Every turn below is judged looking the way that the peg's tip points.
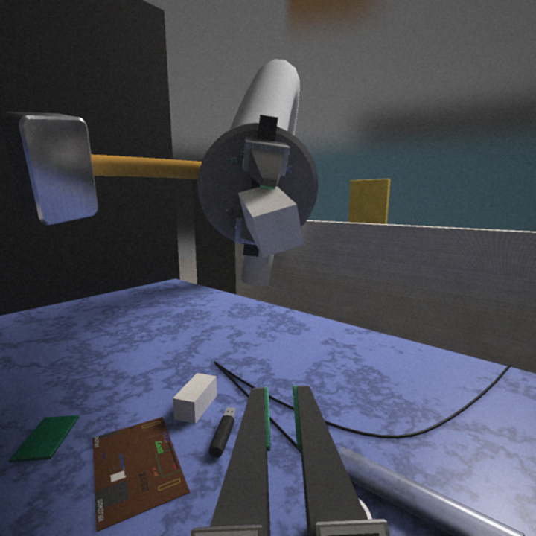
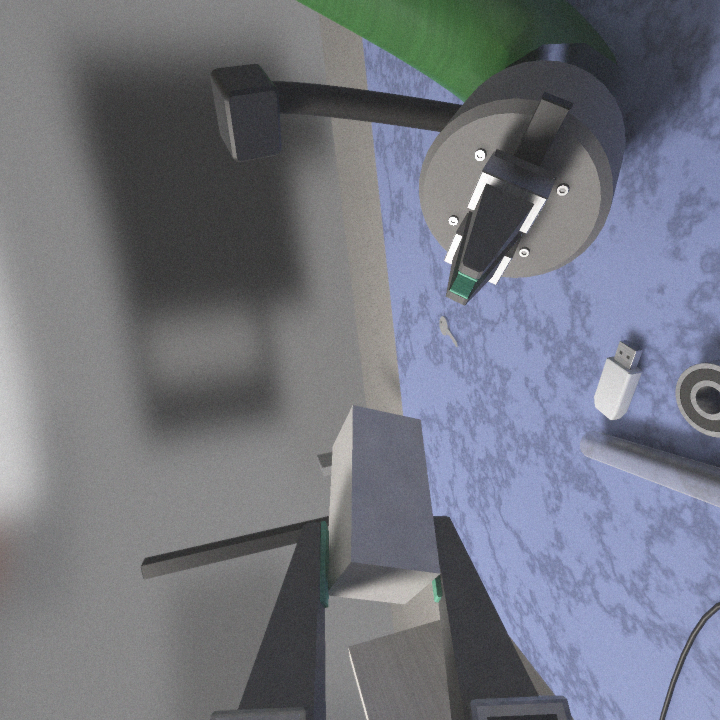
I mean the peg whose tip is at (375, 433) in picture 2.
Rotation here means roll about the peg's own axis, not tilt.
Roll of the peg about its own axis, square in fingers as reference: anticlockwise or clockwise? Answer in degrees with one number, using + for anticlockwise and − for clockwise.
-21
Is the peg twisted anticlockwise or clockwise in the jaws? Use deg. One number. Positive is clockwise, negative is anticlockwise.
+21
